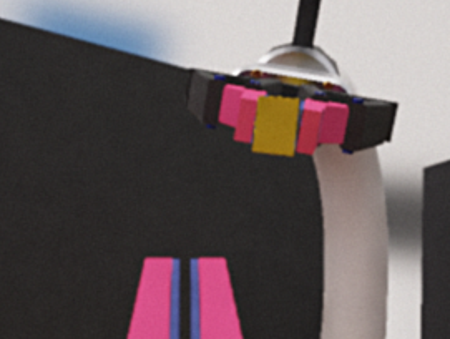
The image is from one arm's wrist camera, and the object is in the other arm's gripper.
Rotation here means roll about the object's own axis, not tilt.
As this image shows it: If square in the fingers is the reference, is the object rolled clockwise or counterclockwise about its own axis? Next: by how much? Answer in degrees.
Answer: Counterclockwise, 4°

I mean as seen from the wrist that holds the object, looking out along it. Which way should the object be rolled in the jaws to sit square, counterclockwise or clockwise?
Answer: Counterclockwise
